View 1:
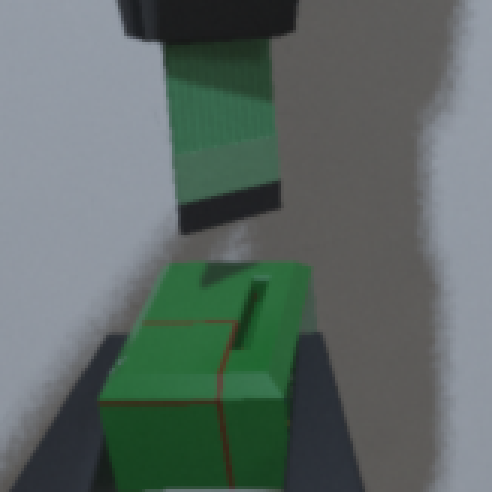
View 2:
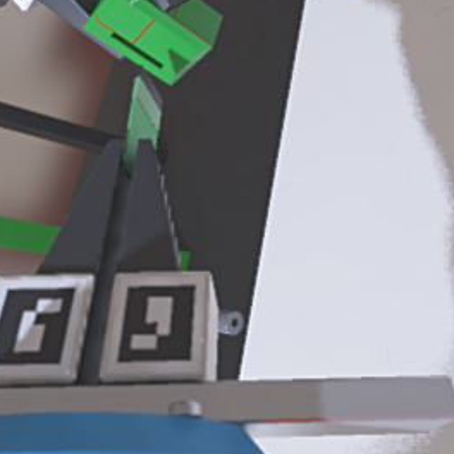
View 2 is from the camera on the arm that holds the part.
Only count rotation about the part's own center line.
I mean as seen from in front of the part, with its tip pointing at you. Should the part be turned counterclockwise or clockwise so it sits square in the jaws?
counterclockwise

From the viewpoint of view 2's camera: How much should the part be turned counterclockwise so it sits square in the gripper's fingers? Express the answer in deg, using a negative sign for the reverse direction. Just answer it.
-11

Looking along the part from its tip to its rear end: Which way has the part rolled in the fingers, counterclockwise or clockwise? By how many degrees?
clockwise, 11°

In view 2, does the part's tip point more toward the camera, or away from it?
away
